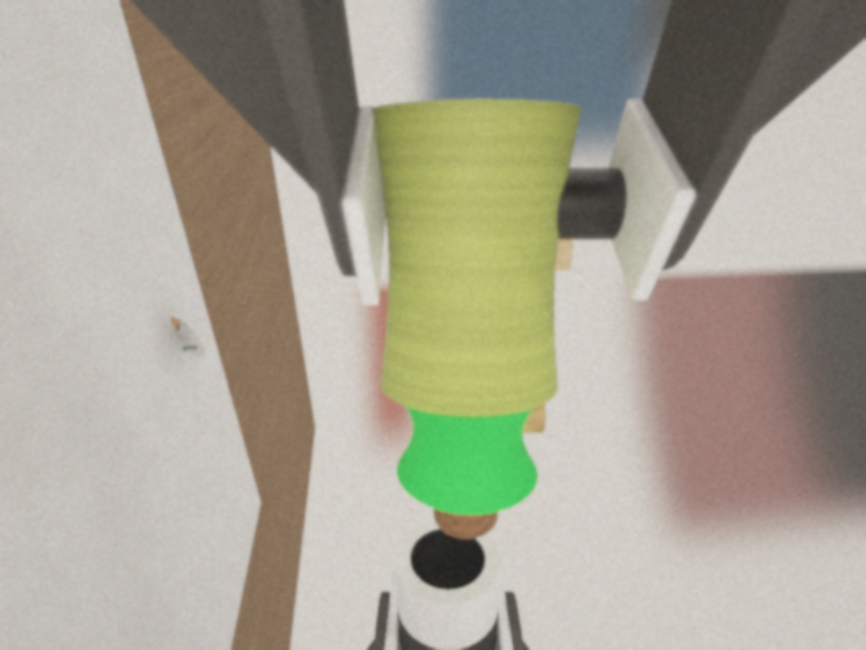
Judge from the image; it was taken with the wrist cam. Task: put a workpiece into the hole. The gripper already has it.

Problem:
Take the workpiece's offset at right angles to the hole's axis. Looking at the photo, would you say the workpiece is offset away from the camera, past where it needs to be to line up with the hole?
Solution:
Yes

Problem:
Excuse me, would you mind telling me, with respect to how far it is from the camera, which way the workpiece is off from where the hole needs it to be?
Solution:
Too far from the camera

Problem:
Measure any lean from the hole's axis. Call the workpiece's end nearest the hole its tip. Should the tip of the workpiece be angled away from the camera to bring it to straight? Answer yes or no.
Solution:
yes

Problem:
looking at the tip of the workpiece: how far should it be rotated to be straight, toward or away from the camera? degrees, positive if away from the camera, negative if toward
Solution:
+5°

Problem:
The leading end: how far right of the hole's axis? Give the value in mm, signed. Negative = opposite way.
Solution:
3.6

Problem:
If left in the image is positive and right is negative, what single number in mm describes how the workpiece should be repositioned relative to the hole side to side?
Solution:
+3.6 mm

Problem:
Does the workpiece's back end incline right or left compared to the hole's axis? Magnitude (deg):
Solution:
right, 1°
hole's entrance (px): (447, 556)
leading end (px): (465, 516)
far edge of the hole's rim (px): (448, 528)
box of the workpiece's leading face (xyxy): [435, 497, 496, 538]
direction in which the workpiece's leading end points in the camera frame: [0.00, 0.95, 0.31]
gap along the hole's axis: 8.6 mm
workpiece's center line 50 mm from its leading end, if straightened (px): (469, 276)
